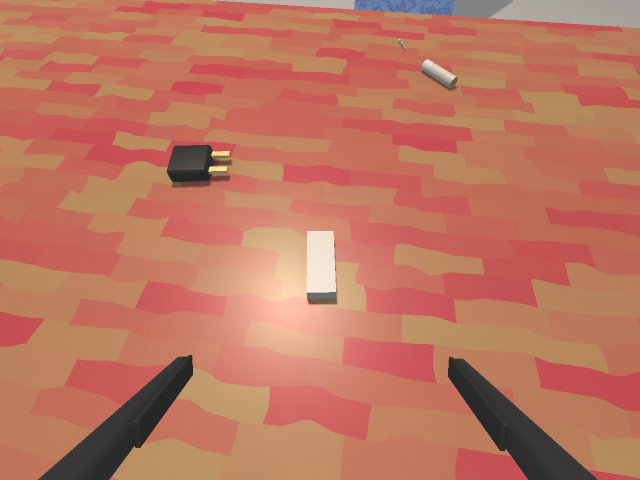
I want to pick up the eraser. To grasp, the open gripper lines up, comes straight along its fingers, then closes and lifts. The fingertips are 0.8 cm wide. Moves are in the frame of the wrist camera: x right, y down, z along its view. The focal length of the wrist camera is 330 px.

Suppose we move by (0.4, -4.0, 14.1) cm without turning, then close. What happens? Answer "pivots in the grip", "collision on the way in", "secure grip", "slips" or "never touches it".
never touches it

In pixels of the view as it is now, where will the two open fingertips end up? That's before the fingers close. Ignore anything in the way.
(265, 248) and (384, 249)

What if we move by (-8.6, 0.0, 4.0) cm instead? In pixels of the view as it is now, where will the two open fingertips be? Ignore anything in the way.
(50, 334) and (243, 335)

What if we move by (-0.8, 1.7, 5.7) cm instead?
(218, 356) and (393, 357)

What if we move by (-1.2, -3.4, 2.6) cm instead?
(189, 268) and (399, 269)

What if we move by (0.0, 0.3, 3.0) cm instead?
(217, 347) and (422, 348)
